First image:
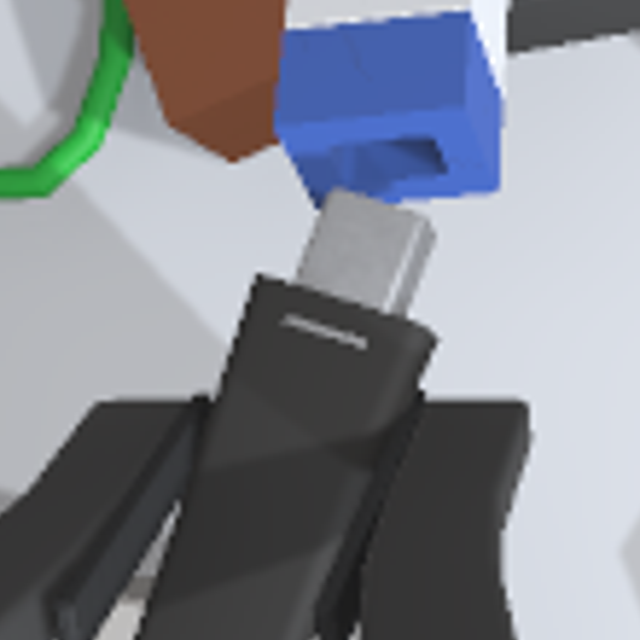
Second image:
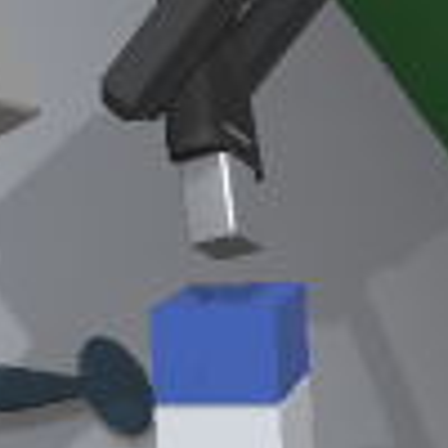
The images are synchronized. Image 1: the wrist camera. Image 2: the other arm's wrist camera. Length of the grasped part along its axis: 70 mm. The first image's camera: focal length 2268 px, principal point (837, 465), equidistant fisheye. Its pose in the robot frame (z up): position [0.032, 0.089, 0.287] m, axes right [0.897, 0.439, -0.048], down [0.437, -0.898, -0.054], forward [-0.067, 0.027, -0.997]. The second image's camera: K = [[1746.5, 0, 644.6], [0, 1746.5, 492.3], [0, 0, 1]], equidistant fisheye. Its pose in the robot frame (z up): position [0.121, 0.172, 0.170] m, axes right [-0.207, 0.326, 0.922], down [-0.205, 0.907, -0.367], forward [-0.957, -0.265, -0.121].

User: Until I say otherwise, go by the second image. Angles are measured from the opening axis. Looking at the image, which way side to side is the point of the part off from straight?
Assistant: Right

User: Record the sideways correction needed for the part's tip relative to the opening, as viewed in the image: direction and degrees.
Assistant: Left, 5°

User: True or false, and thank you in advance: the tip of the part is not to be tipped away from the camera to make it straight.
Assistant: False
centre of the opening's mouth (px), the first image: (387, 160)
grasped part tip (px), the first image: (384, 211)
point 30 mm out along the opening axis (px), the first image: (364, 520)
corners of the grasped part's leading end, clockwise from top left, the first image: (331, 185), (425, 214), (436, 235), (344, 208)
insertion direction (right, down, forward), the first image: [-0.04, -0.90, 0.44]
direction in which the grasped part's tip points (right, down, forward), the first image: [0.31, -0.93, 0.22]
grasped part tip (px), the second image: (227, 247)
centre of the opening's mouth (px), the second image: (229, 295)
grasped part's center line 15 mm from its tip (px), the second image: (208, 99)
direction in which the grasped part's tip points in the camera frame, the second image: [0.18, 0.98, -0.10]
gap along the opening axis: 0.46 cm
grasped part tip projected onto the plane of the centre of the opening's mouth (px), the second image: (229, 295)
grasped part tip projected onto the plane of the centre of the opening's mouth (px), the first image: (387, 160)

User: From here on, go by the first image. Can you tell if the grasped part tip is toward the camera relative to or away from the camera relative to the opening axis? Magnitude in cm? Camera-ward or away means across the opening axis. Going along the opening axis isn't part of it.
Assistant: 0.00 cm
